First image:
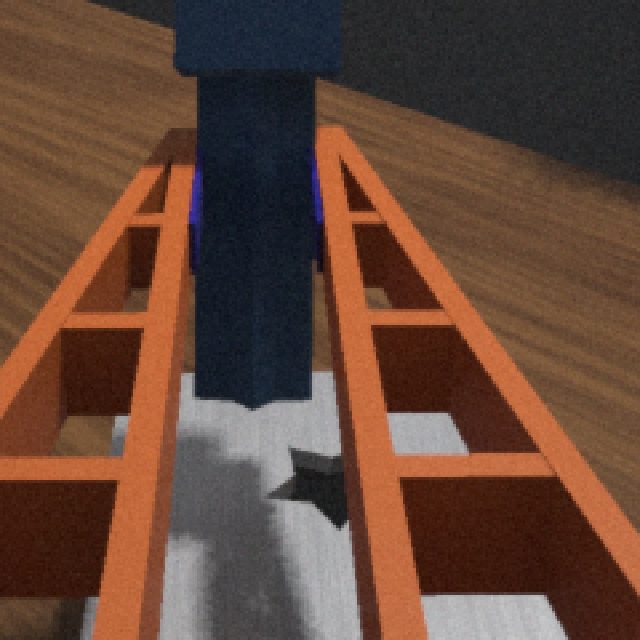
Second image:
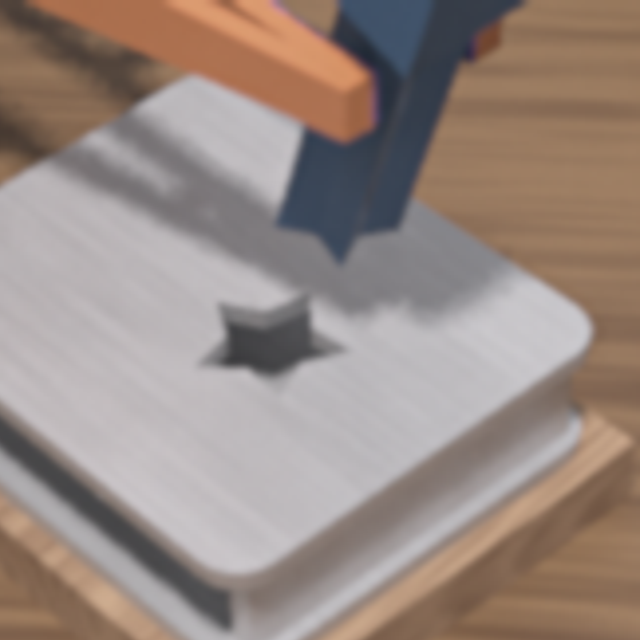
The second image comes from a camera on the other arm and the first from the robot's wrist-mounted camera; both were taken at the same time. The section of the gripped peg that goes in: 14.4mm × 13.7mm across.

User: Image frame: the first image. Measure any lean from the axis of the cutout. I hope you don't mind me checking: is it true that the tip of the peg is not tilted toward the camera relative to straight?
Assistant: No

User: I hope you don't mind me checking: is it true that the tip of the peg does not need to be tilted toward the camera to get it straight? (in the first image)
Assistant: Yes

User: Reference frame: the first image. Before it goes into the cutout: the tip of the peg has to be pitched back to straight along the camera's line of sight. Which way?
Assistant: Away from the lens

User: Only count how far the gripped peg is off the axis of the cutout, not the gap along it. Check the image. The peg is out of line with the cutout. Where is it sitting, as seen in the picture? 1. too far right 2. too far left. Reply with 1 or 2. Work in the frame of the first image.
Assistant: 2

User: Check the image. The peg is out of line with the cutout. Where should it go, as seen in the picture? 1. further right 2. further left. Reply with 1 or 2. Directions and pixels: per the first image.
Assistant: 1

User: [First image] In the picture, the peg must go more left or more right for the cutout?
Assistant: More right
